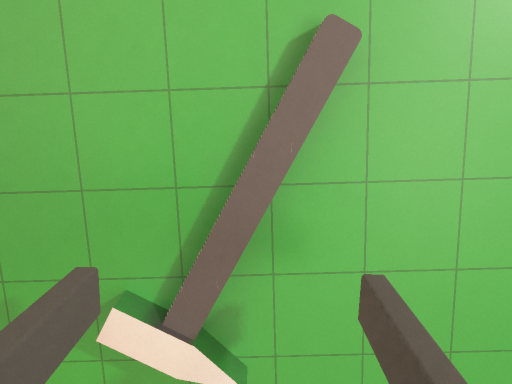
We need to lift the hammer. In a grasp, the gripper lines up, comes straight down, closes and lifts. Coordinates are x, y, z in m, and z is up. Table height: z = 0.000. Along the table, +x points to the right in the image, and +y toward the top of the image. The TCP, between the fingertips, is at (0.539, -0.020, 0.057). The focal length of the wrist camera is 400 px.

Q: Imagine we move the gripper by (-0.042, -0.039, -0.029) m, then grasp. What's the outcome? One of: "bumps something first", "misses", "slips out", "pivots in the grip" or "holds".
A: misses

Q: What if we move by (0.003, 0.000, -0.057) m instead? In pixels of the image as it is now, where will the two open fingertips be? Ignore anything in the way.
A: (146, 244) and (338, 249)

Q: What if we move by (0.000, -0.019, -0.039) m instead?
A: (133, 291) and (338, 296)

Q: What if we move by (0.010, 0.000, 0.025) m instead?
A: (102, 321) and (406, 329)

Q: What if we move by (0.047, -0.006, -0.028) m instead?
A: (221, 276) and (441, 282)
